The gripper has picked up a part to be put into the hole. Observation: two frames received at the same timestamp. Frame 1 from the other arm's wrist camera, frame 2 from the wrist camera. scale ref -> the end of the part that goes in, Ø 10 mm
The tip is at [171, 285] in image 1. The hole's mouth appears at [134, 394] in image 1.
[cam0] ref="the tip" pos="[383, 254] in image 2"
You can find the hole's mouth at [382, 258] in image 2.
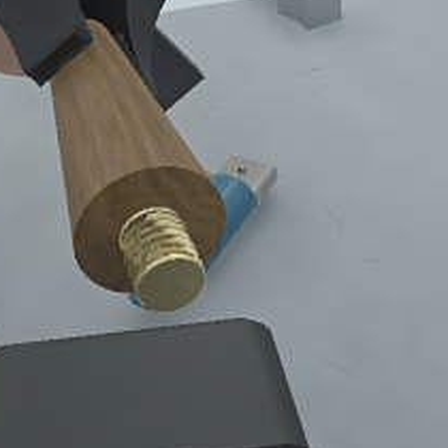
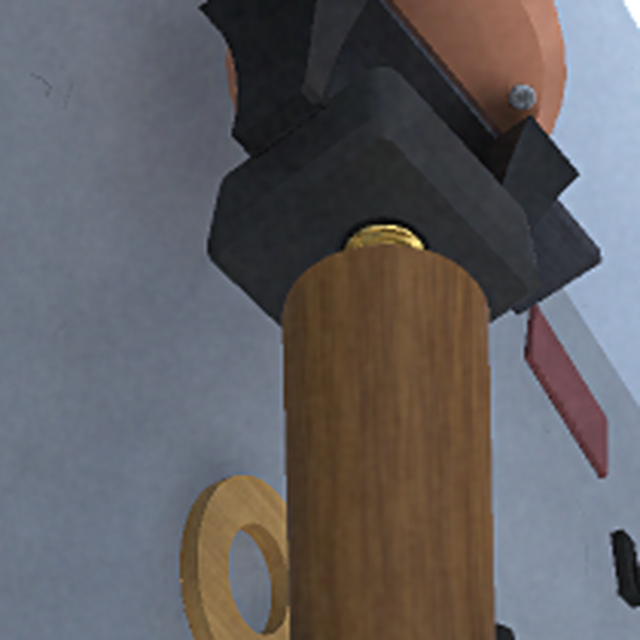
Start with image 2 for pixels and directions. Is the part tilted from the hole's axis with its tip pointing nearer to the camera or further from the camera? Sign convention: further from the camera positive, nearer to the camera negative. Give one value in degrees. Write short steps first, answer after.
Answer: If it were straight, the part would be seen about 36° from end-on
It's seen about 44° from end-on
Its tail end leans 44 - 36 = 8° further from the camera, so its tip points nearer to the camera
Answer: -8

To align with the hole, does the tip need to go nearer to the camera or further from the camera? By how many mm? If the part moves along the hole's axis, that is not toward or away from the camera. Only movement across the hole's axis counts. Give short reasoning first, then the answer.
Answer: Image 2: tip at [383, 254], hole at [382, 258]
Image 1: tip at [171, 285], hole at [134, 394]
Let g be the gap along the axis, d the offset away from image 2's camera, and s the offset to the right in image 2
s ≈ 0.2 mm
In image 2 it looks -0.5 mm out along the axis: 0.58 g + 0.81 d = -0.5
In image 1 it looks 11.8 mm out along the axis: 0.84 g - 0.3 d + 0.45 s = 11.8
Solving: g = 10.9 mm, d = -8.4 mm
Answer: Further, 8.4 mm
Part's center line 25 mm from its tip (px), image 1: [126, 170]
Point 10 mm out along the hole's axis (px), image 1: [124, 323]
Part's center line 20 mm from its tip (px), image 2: [386, 392]
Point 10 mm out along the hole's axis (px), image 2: [383, 308]
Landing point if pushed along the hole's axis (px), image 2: [382, 202]
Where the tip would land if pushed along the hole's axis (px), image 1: [187, 359]

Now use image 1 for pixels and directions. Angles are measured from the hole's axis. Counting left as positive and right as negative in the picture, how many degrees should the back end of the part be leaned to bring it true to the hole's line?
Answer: -7°

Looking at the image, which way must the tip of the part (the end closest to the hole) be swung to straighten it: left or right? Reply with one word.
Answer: left
